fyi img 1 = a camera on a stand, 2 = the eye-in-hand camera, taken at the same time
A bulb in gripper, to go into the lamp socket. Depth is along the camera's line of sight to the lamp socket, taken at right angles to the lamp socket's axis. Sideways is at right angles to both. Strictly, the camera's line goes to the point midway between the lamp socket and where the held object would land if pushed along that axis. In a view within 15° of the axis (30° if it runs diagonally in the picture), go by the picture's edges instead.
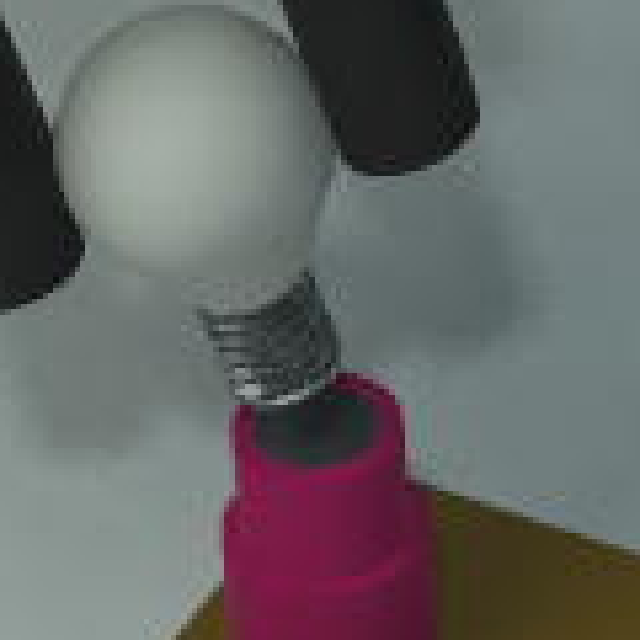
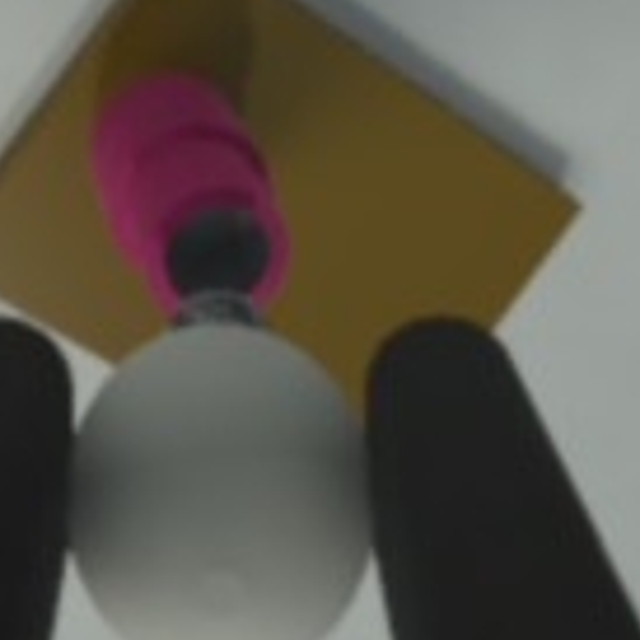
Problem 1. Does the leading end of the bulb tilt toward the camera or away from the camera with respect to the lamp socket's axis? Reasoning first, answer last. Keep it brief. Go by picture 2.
Leading end at [218, 341]
30 mm back along its center line: [220, 510]
If it were straight, that would be at [306, 546]
The difference has a component of 63.1 px toward the camera
At about 10.18 px/mm, that's 63.1 / 10.18 = 6.2 mm
Its tail end leans asin(6.2 / 30) = 12° that way, so its leading end points away from the camera
Final answer: Away
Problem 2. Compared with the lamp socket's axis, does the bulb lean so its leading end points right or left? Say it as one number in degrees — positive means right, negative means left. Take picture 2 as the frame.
10
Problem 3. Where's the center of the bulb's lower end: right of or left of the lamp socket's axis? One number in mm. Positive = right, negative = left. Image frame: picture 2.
-3.9
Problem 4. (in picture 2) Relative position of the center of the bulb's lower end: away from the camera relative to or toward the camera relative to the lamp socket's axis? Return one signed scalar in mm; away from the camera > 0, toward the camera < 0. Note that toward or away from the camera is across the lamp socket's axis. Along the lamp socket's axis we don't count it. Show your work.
Picture 2: leading end at [218, 341], lamp socket at [218, 257]
Picture 1: leading end at [288, 372], lamp socket at [317, 426]
Let g be the gap along the axis, d the offset away from picture 2's camera, and s the offset to the right in picture 2
s ≈ -3.9 mm
In picture 2 it looks 7.5 mm out along the axis: 0.53 g + 0.85 d + 0.02 s = 7.5
In picture 1 it looks 5.4 mm out along the axis: 0.76 g - 0.58 d + 0.3 s = 5.4
Solving: g = 10.5 mm, d = 2.4 mm
Final answer: 2.4
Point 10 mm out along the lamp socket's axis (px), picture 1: [310, 348]
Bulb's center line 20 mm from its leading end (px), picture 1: [220, 208]
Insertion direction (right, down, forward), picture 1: [0.03, 0.75, 0.66]
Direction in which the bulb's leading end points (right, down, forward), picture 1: [0.29, 0.77, 0.57]
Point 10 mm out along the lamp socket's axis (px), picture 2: [241, 304]
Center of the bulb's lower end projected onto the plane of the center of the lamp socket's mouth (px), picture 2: [195, 289]
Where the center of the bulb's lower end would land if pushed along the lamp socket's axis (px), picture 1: [295, 453]
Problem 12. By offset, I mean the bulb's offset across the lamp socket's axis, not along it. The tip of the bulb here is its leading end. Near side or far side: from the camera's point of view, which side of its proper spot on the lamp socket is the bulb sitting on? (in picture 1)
Near side
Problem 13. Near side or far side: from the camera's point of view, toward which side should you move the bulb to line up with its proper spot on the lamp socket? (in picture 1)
Far side
